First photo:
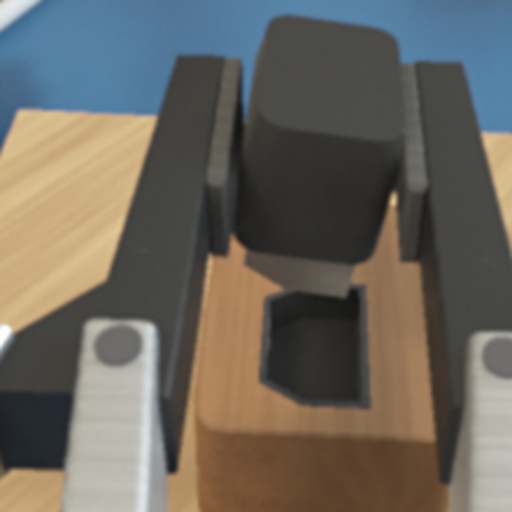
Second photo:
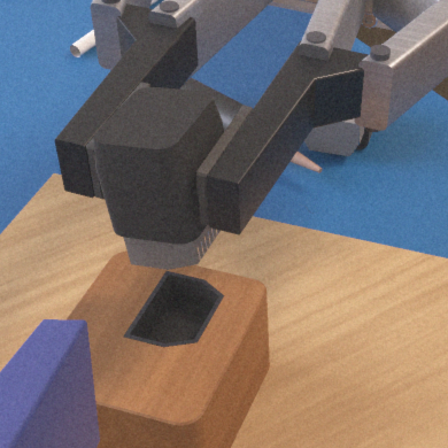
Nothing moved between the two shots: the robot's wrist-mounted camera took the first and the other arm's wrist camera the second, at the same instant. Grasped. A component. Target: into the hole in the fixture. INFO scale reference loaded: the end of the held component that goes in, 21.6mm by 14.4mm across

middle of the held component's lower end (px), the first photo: (296, 232)
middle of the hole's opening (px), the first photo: (314, 340)
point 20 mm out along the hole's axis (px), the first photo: (321, 253)
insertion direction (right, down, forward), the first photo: [-0.04, 0.80, 0.60]
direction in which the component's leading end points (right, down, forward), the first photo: [-0.16, 0.76, 0.63]
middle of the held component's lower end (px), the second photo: (182, 239)
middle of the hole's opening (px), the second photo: (178, 310)
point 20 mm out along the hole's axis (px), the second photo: (169, 246)
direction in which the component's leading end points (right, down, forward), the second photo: [0.08, 0.73, 0.68]
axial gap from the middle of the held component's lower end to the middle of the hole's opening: 23.4 mm
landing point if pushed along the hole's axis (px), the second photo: (191, 316)
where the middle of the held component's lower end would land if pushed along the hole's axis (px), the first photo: (290, 335)

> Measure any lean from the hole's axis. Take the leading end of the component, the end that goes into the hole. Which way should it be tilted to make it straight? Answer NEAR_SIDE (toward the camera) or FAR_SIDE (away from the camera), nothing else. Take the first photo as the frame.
NEAR_SIDE

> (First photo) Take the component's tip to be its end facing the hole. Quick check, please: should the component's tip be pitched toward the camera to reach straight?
Yes

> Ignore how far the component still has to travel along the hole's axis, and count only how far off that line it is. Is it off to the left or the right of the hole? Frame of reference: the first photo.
left

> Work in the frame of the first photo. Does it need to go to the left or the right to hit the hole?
right

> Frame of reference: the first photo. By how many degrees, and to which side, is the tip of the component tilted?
6.5° to the left

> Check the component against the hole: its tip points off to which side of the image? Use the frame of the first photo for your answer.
Left

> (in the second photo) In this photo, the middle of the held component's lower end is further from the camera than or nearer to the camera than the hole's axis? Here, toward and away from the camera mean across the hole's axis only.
nearer
